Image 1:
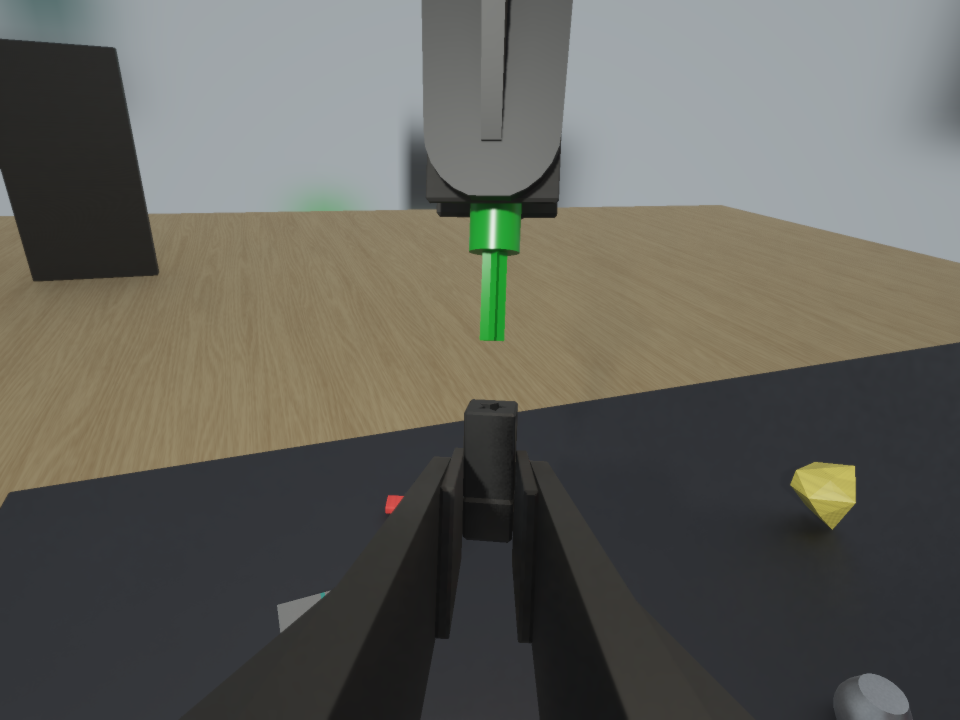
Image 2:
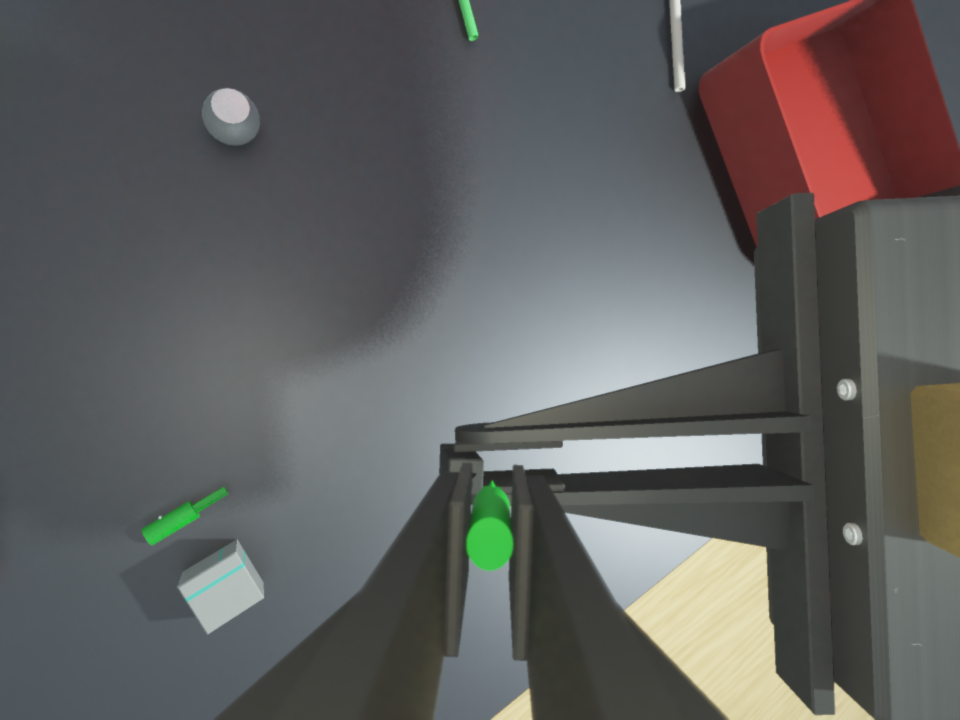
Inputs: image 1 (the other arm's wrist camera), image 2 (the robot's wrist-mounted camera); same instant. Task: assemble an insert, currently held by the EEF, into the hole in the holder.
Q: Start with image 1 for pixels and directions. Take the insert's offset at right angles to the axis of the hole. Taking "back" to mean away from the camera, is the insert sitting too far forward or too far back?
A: too far forward
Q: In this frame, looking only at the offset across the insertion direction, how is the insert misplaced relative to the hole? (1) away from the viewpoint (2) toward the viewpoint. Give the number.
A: 2
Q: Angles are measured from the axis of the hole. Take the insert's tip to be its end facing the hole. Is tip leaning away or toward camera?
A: toward
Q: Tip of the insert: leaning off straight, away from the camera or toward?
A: Toward
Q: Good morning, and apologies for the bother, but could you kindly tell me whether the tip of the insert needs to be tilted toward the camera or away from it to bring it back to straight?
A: Away
